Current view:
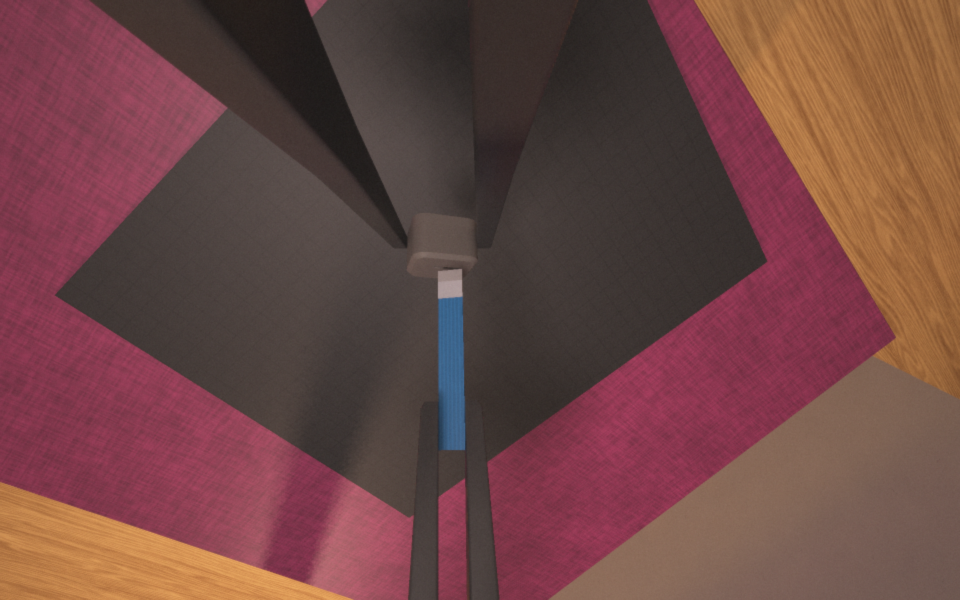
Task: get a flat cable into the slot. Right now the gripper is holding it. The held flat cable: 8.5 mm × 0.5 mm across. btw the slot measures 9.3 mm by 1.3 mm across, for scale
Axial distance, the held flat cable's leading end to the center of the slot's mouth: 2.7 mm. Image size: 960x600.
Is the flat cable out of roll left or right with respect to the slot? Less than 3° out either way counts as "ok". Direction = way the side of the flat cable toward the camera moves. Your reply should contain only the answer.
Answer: left
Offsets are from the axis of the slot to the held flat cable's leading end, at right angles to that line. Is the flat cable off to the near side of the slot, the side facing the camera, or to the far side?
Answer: near
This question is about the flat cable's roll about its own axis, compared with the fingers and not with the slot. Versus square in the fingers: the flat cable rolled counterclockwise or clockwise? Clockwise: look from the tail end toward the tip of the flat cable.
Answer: counterclockwise
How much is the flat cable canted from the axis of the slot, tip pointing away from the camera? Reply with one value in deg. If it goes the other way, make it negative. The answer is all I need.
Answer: 0
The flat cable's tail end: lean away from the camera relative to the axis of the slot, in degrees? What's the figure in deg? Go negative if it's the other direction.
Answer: 0
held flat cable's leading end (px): (450, 270)
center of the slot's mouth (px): (447, 268)
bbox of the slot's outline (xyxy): [434, 266, 460, 269]
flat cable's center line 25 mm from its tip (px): (450, 341)
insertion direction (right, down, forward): [-0.03, -0.96, 0.28]
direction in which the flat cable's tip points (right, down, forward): [-0.03, -0.96, 0.28]
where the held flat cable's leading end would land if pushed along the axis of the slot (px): (450, 263)
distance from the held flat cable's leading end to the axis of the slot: 5 mm
